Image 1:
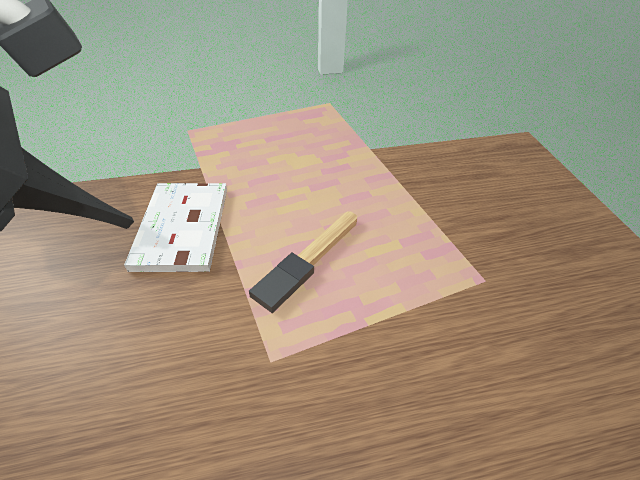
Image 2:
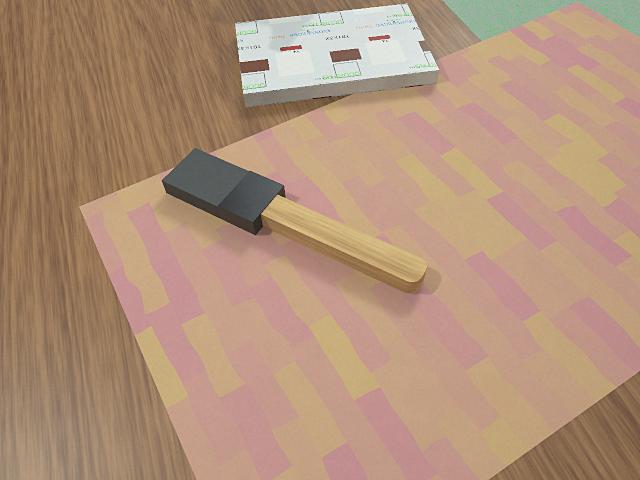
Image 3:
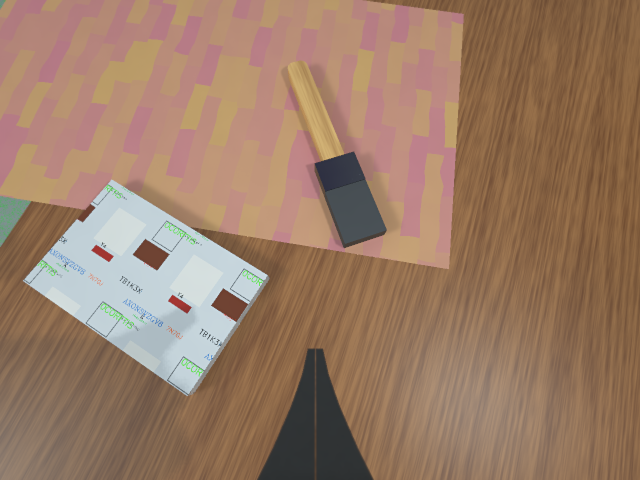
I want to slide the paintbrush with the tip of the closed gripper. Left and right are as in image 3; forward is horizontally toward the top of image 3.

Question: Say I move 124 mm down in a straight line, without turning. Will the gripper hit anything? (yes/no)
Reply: no
